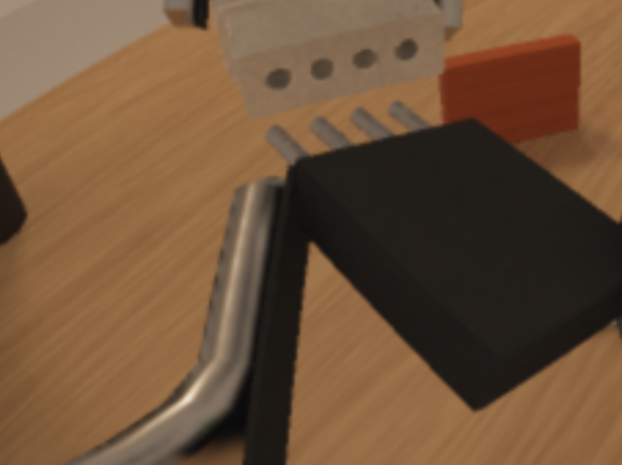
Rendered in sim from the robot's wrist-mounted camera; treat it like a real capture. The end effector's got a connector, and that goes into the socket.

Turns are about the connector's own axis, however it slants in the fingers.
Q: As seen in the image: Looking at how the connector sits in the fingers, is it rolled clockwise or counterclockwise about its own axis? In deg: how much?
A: clockwise, 17°
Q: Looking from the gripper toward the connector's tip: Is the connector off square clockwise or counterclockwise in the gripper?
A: clockwise
